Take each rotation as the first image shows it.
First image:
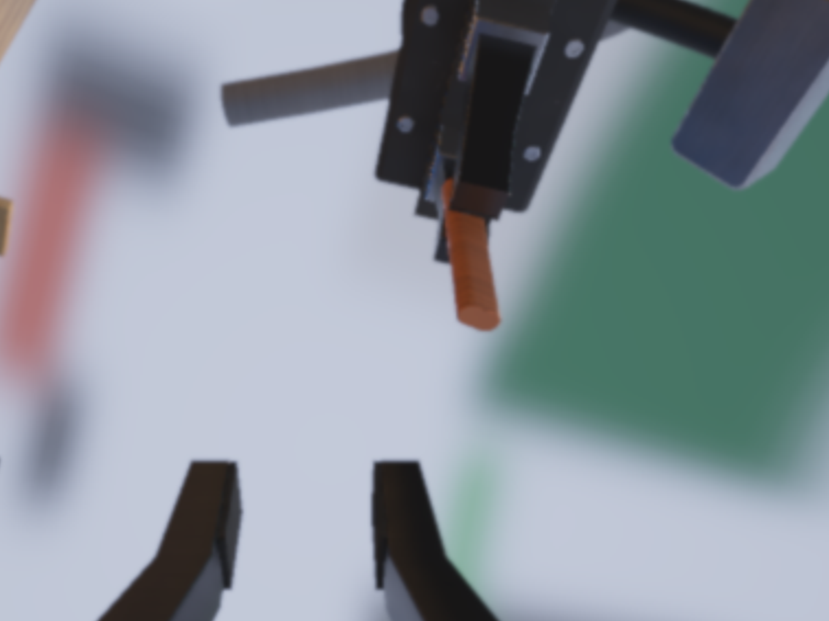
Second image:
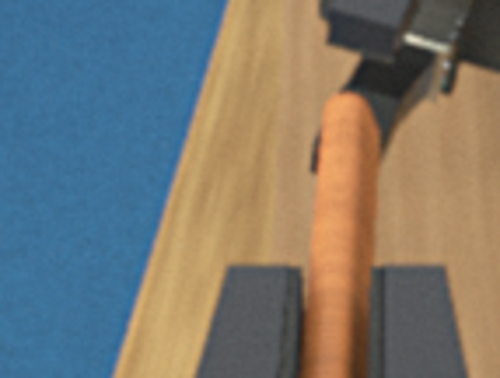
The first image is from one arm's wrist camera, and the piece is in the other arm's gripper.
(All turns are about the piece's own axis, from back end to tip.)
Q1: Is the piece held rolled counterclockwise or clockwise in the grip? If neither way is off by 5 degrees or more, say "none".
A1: clockwise
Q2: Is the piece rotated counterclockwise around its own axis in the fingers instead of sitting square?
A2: no
